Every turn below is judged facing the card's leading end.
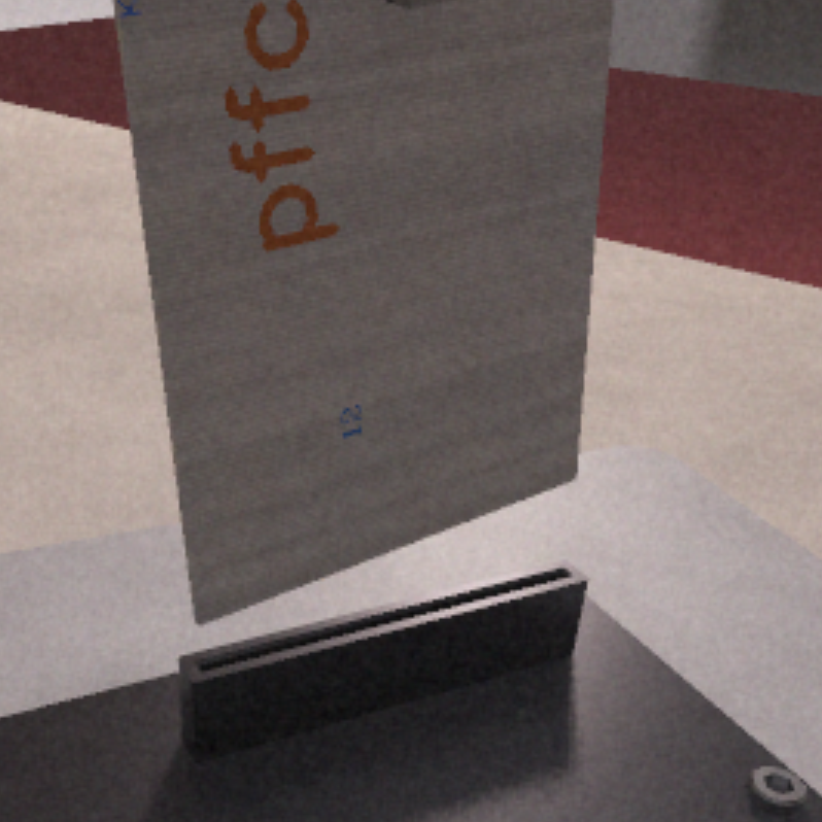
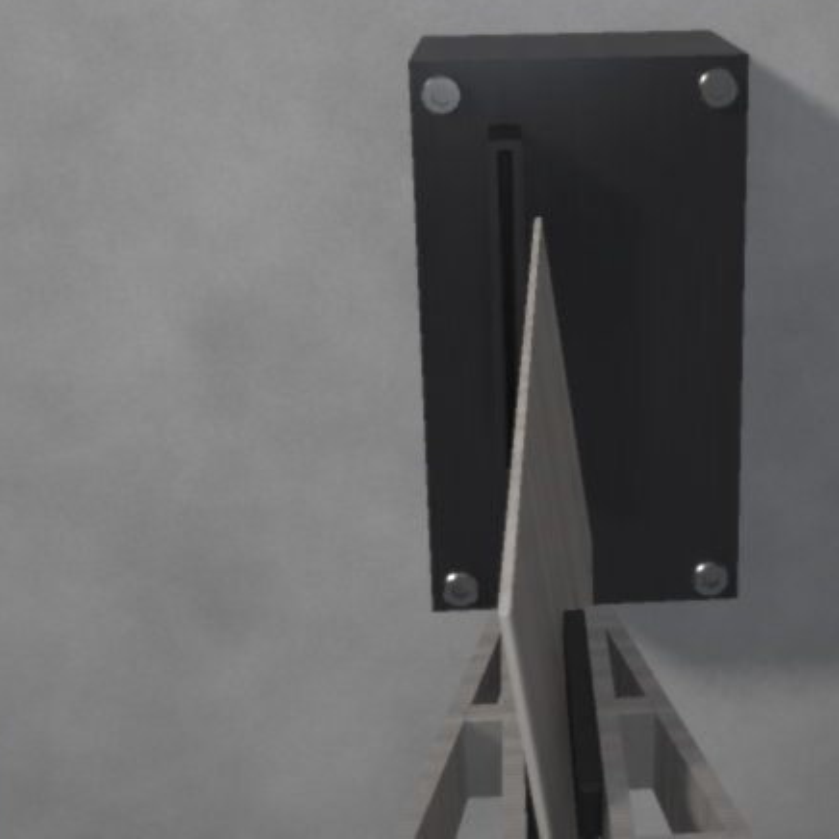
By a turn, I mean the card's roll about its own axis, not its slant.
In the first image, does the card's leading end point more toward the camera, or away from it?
away

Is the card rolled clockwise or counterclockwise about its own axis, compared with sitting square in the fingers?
clockwise
